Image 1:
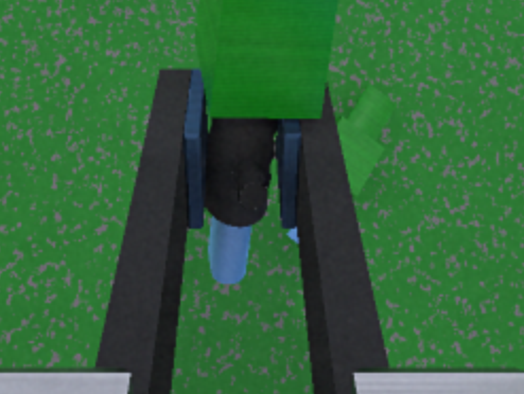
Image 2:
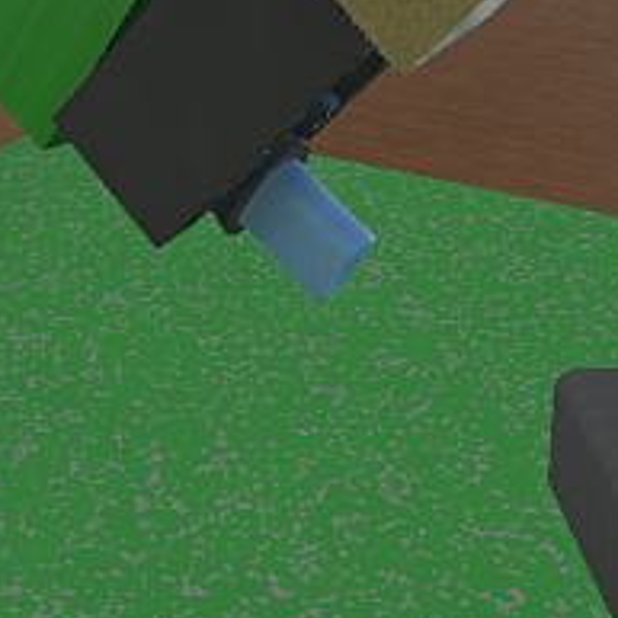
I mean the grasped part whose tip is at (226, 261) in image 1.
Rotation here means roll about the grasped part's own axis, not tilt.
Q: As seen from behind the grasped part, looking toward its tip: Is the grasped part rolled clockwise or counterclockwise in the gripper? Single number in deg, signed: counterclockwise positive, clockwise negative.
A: +9

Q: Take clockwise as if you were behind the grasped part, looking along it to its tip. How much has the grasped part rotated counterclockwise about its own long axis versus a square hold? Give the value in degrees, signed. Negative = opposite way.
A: +9

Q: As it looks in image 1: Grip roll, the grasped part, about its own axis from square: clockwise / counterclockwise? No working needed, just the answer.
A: counterclockwise
